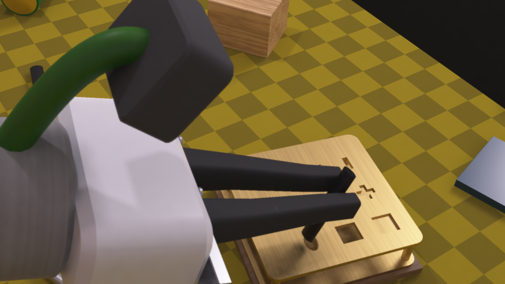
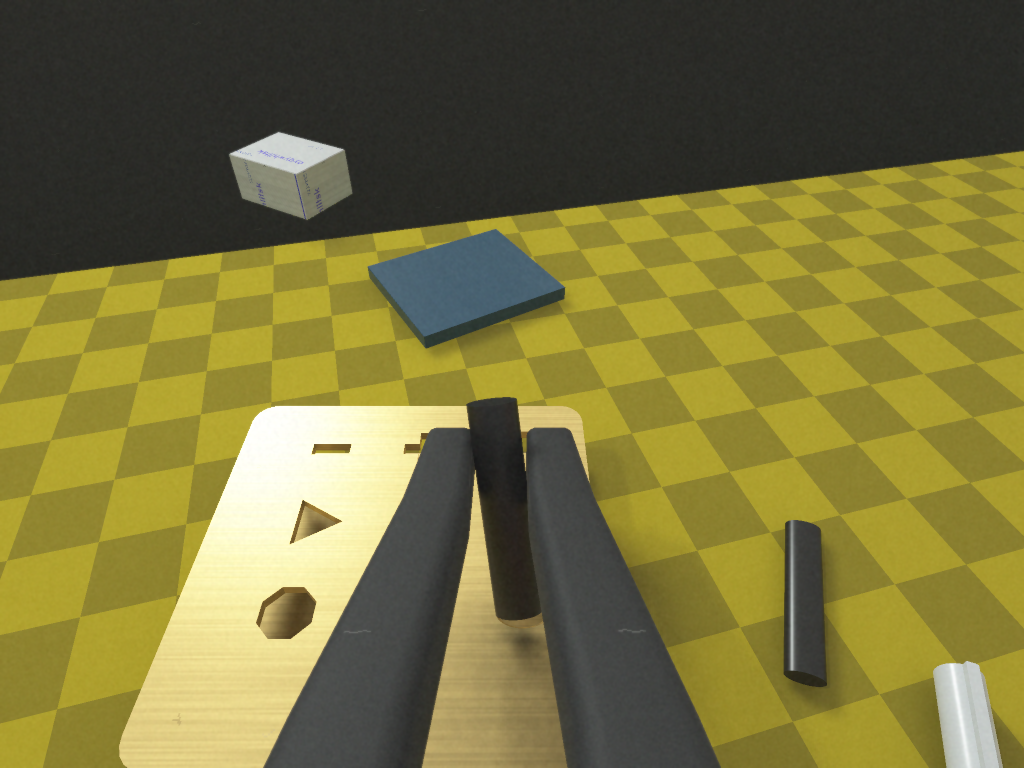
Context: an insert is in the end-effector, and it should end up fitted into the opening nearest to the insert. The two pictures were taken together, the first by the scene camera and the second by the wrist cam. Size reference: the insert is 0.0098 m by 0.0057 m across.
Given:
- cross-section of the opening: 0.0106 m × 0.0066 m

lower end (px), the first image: [306, 236]
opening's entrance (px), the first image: [311, 242]
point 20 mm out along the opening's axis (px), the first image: [315, 219]
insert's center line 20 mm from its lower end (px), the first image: [325, 208]
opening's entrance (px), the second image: [522, 611]
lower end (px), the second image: [518, 611]
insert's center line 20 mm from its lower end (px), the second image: [507, 523]
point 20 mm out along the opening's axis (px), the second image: [523, 560]
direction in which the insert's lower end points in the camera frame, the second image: [0.12, 0.97, 0.23]
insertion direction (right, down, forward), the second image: [0.00, 0.74, 0.68]
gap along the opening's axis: 5.4 mm
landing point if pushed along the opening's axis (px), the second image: [518, 624]
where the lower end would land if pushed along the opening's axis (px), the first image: [305, 242]

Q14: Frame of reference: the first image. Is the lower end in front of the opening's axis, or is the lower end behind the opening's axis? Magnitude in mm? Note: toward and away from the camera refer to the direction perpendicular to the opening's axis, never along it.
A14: 0.8 mm in front

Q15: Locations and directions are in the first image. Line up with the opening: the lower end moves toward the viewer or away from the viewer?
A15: away

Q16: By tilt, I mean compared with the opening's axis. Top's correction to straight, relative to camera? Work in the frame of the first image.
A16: 22° toward the camera.

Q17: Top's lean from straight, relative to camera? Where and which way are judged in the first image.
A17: 22° away from the camera.

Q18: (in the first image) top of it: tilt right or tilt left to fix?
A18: left

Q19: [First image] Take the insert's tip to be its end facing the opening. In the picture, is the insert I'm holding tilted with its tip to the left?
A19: Yes

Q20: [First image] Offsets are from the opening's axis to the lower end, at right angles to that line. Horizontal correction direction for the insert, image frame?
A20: right

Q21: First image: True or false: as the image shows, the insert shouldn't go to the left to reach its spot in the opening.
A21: True

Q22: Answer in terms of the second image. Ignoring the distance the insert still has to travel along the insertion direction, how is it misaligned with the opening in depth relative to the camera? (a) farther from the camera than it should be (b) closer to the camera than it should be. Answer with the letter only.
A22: b

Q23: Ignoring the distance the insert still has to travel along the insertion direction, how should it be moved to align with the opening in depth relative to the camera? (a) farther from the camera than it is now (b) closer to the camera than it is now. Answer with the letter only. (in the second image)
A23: a

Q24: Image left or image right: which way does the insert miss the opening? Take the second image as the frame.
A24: Image left

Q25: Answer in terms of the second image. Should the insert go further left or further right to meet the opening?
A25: right
